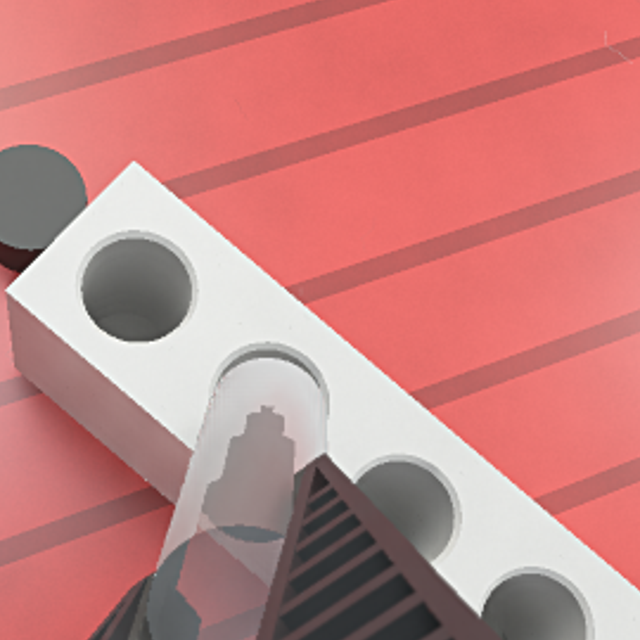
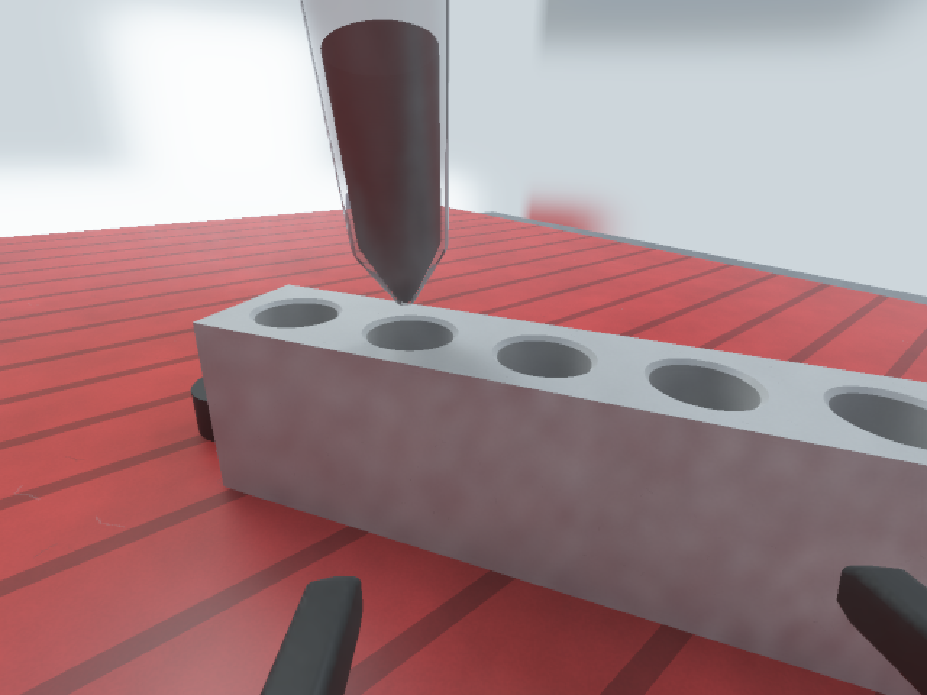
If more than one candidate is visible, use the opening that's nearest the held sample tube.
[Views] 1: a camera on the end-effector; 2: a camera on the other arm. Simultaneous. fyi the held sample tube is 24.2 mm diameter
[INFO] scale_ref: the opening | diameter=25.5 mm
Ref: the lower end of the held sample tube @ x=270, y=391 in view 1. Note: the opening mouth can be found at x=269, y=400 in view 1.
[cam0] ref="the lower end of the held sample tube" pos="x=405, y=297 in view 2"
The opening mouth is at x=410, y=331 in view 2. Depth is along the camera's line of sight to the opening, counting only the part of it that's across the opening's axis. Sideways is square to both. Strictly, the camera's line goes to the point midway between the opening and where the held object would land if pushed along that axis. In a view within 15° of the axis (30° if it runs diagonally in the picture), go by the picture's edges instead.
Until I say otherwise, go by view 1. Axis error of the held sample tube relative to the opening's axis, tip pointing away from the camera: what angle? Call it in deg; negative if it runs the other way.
+31

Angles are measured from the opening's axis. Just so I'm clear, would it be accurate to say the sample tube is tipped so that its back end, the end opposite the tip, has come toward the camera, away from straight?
Yes

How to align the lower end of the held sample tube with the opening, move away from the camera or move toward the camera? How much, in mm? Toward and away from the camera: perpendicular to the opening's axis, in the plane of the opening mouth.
Away, 1.5 mm
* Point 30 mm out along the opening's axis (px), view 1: x=293, y=362
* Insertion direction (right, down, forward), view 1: [-0.16, 0.21, 0.97]
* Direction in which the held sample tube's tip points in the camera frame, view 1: [0.04, -0.30, 0.95]
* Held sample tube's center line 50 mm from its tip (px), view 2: x=389, y=136
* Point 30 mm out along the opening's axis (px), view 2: x=409, y=227
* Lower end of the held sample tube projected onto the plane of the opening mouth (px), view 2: x=405, y=332
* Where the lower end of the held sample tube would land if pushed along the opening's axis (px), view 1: x=262, y=403

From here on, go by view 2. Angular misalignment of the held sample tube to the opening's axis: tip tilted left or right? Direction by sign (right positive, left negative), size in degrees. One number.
+3
